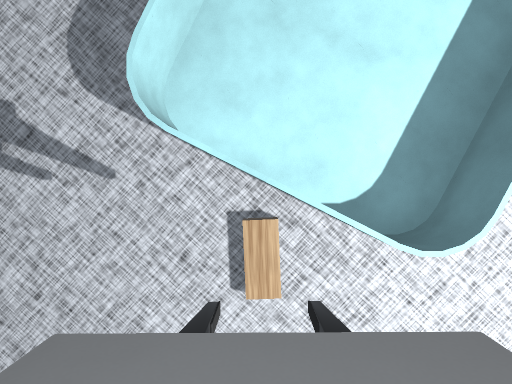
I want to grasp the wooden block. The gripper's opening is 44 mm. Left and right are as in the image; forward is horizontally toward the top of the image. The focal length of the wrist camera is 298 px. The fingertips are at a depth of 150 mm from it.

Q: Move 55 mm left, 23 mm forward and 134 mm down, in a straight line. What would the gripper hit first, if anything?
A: Nothing

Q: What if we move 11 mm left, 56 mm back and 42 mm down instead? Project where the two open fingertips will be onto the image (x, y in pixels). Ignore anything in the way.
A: (212, 365) and (279, 365)

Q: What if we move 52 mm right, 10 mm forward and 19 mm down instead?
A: (316, 276) and (395, 275)
